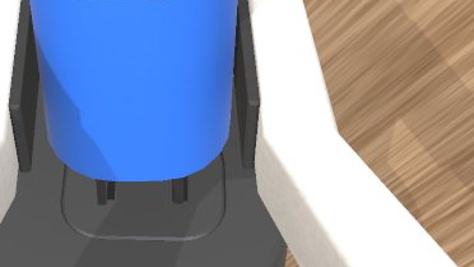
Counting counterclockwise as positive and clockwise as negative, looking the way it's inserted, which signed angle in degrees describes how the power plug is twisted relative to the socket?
2°
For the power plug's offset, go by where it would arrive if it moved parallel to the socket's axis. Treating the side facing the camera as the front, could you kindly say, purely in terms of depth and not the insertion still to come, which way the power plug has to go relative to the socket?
Toward the back
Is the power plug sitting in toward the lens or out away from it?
in
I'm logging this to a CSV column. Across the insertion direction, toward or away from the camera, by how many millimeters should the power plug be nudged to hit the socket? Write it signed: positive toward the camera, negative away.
-4.4
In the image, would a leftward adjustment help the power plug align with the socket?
No
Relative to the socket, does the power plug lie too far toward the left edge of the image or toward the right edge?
It lies too far toward the left edge.
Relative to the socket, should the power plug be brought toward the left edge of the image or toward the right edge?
It should be brought toward the right edge.
